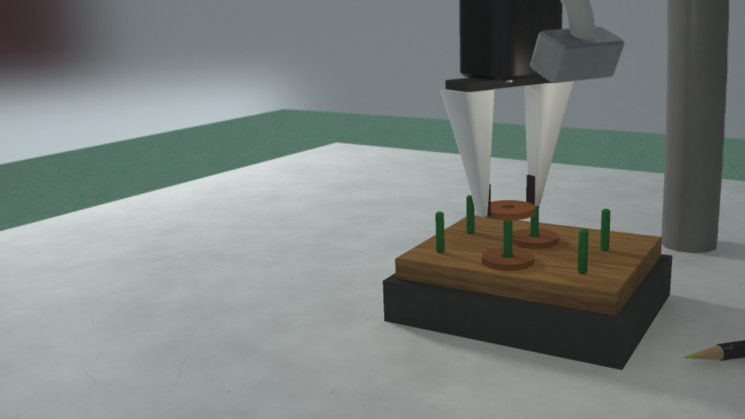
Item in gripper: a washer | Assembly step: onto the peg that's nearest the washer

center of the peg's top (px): (508, 220)
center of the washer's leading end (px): (508, 213)
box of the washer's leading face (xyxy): [481, 206, 535, 220]
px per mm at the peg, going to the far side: 0.4
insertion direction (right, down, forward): [0.04, 0.96, 0.26]
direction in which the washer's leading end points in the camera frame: [0.05, 0.96, 0.26]
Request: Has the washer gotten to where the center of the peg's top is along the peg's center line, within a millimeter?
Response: no
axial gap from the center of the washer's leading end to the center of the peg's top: 5 mm
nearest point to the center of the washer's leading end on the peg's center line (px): (508, 213)
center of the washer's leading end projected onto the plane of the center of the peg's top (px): (508, 220)
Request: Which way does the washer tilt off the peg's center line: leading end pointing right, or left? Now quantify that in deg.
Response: right, 0.3°
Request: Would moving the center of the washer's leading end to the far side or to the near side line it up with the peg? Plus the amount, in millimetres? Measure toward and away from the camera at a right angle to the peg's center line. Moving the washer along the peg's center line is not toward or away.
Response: Can't tell exactly from this view: probably between 8 mm to the near side and 3 mm to the far side. I'd look again from closer, or from another side.
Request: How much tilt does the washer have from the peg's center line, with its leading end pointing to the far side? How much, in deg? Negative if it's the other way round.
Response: 0.2
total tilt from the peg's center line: 0.3°
